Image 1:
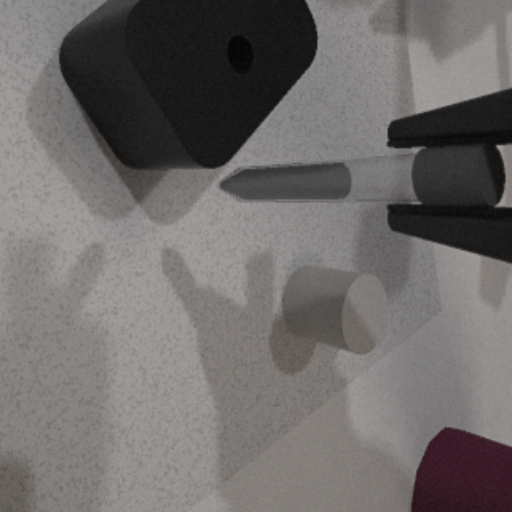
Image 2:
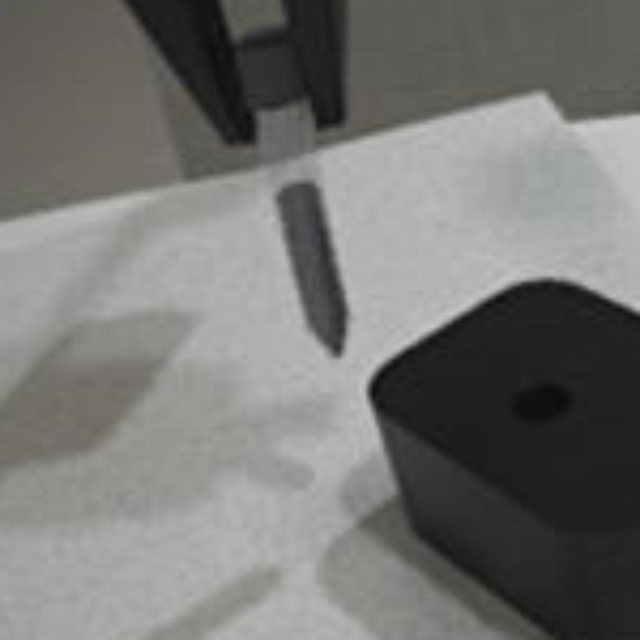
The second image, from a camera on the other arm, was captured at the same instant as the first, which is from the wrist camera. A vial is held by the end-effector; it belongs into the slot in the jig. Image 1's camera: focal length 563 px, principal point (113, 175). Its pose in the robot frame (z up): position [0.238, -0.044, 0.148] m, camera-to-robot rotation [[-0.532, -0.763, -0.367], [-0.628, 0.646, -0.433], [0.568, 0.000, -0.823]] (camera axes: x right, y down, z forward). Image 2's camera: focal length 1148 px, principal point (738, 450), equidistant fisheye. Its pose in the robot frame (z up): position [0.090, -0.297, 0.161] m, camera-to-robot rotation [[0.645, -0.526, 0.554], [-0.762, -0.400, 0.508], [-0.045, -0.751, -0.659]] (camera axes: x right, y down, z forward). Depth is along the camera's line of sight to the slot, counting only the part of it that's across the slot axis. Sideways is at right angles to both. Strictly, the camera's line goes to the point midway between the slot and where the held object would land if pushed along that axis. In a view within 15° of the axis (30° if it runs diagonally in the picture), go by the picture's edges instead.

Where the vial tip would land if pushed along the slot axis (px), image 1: (204, 185)
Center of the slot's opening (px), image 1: (241, 54)
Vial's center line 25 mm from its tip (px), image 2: (310, 245)
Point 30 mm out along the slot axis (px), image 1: (332, 33)
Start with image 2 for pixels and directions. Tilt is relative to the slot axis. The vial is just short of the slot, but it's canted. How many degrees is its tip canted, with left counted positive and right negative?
+3°
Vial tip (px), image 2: (337, 357)
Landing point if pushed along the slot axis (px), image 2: (345, 382)
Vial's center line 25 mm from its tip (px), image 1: (298, 182)
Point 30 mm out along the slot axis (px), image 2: (513, 260)
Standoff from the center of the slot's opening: 6.1 mm
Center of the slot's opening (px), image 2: (540, 401)
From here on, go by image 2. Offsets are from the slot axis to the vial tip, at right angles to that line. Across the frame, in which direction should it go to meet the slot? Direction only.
right
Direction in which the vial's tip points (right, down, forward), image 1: [-0.57, 0.05, 0.82]
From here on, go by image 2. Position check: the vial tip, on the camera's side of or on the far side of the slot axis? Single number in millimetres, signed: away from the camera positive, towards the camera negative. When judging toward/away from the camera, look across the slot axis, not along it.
22.1
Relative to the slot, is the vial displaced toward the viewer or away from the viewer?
Away from the viewer
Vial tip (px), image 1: (220, 185)
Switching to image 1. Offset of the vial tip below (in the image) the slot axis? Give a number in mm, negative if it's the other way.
35.8
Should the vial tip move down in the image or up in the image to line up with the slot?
Up
